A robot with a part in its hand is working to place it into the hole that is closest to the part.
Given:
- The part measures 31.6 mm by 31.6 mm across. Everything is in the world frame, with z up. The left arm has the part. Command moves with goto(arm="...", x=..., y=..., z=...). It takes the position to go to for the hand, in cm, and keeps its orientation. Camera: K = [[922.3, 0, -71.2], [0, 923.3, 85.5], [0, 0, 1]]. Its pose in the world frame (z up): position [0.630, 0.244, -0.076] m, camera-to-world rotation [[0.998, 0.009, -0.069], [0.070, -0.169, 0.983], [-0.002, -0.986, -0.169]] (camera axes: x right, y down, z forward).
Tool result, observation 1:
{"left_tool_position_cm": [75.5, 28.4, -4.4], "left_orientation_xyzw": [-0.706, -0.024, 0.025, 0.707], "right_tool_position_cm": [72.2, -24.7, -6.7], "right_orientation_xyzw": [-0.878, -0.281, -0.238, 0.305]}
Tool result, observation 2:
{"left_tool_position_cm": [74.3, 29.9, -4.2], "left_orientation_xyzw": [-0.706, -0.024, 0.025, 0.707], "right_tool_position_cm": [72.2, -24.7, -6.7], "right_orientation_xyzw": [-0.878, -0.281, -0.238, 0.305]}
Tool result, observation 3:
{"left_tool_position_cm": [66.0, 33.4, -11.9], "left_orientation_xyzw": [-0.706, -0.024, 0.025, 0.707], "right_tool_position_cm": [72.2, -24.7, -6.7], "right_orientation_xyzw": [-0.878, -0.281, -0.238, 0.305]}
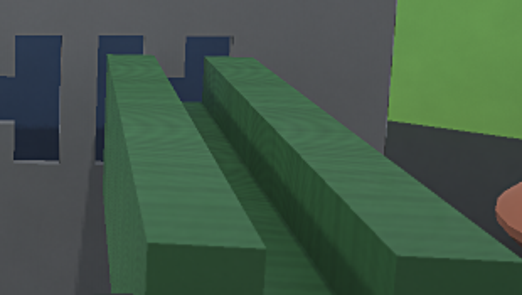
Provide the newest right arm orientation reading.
[-0.878, -0.281, -0.238, 0.305]
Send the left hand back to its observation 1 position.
goto(arm="left", x=75.5, y=28.4, z=-4.4)
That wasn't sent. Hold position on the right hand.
goto(arm="right", x=72.2, y=-24.7, z=-6.7)
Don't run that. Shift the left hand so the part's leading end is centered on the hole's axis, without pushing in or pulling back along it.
goto(arm="left", x=66.1, y=33.4, z=-11.8)
